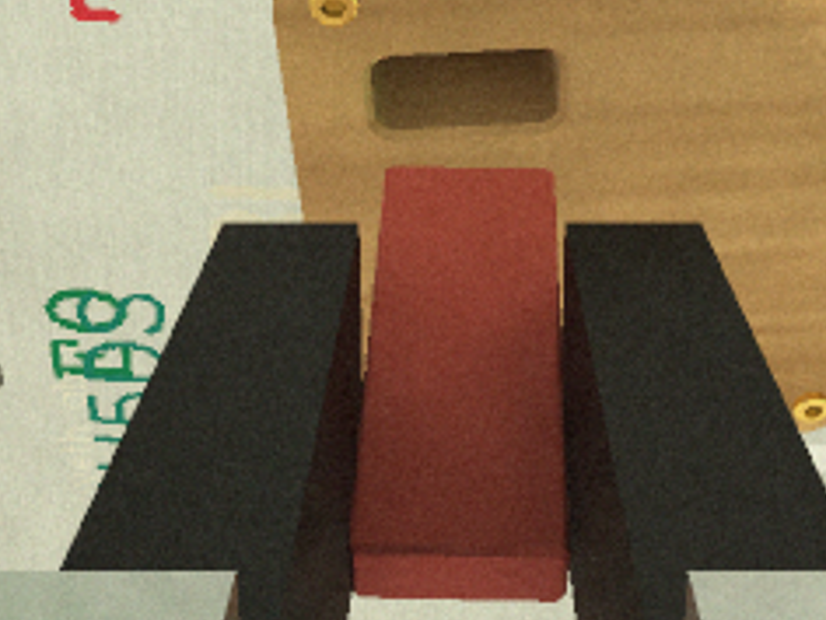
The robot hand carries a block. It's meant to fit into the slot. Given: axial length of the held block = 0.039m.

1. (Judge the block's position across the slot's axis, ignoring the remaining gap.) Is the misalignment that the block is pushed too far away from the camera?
Yes
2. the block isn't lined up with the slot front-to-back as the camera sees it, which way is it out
back, away from the camera
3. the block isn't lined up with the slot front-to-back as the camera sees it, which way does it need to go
forward, toward the camera
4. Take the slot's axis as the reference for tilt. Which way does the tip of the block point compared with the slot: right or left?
Right
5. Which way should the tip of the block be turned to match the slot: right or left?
Left
